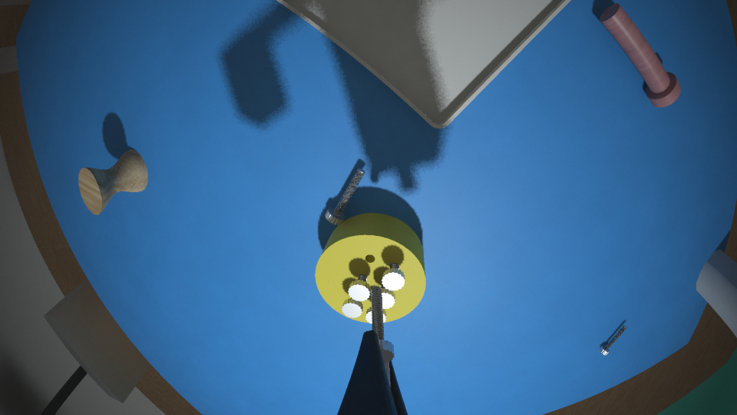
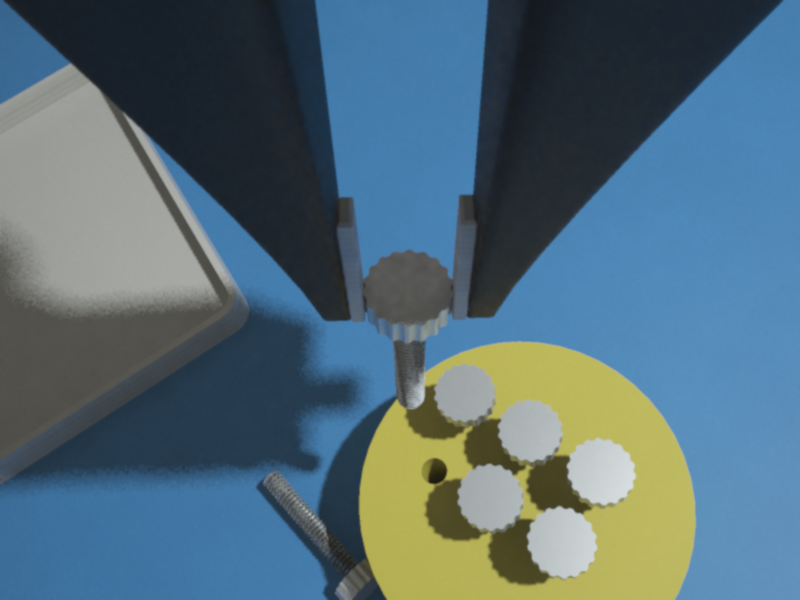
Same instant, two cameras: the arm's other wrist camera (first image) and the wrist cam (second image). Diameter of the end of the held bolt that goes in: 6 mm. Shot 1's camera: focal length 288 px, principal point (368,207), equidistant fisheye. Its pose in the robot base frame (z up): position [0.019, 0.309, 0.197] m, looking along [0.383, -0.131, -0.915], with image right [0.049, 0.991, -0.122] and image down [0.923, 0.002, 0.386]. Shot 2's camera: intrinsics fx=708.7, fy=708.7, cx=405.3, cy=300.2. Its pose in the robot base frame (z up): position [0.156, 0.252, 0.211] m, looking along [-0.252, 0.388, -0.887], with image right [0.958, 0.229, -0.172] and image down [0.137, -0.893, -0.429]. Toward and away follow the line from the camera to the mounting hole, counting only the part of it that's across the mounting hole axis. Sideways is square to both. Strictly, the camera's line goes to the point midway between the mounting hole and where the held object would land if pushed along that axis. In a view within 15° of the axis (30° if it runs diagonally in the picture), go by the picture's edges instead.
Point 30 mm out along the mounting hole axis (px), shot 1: (364,286)
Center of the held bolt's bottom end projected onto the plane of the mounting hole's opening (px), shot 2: (433,439)

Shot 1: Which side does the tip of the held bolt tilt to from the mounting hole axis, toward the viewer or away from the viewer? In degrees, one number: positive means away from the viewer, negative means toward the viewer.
-6

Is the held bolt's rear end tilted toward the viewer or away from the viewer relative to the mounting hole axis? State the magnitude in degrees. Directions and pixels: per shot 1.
6° away
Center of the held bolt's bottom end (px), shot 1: (376,289)
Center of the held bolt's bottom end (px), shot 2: (410,396)
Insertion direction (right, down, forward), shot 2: [0.17, 0.43, 0.89]
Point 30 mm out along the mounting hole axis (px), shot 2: (415,440)
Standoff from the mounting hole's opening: 35 mm
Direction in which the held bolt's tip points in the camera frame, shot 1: [0.00, -0.50, 0.86]
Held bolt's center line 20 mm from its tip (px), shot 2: (409,354)

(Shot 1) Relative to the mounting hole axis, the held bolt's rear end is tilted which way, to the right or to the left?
Right

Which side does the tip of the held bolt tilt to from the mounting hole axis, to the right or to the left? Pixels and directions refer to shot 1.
Left
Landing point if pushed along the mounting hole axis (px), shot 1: (381,256)
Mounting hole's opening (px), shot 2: (434,471)
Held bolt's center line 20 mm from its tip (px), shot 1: (377,317)

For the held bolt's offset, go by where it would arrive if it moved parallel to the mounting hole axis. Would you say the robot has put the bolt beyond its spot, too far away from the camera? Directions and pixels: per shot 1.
No

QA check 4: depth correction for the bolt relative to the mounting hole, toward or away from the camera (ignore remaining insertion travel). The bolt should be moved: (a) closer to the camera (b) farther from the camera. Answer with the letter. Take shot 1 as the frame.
b
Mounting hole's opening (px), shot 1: (370,258)
